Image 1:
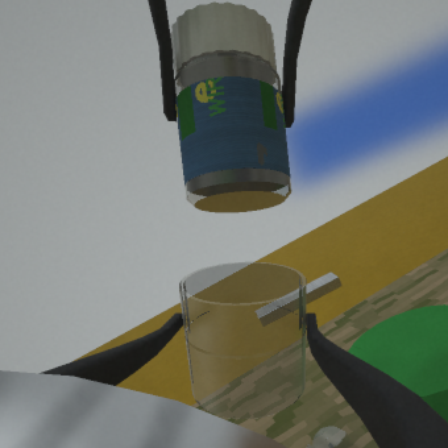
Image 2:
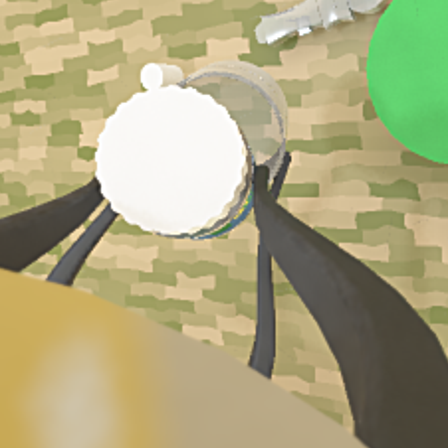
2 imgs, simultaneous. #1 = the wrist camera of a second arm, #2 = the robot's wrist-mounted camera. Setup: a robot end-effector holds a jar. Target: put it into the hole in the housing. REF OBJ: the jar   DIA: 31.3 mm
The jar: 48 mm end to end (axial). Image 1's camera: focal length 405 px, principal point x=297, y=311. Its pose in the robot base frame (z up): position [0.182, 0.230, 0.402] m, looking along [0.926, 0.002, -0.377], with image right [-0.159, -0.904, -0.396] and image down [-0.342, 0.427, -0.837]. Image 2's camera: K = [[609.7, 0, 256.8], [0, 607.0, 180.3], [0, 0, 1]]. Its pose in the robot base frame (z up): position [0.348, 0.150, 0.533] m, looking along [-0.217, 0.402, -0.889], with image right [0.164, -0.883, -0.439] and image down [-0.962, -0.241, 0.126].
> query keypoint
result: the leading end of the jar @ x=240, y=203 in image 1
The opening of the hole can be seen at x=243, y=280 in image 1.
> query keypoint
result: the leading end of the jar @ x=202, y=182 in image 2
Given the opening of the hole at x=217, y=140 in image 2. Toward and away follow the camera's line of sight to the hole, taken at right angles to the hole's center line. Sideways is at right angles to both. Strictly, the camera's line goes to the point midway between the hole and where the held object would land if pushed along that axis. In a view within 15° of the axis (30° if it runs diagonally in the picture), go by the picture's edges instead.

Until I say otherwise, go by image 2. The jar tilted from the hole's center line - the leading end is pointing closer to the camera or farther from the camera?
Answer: Farther

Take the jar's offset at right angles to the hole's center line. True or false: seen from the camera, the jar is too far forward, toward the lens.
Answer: False

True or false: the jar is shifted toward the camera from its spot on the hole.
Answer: False
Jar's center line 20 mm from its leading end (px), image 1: x=233, y=135
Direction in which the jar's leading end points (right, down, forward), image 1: [0.10, 0.99, 0.05]
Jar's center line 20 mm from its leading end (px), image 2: x=191, y=174
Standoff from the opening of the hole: 26.9 mm
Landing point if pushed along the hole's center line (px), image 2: x=215, y=159
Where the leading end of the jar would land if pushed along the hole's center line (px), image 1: x=245, y=286

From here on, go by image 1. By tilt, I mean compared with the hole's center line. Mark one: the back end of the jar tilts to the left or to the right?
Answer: left

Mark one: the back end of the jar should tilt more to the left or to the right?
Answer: right
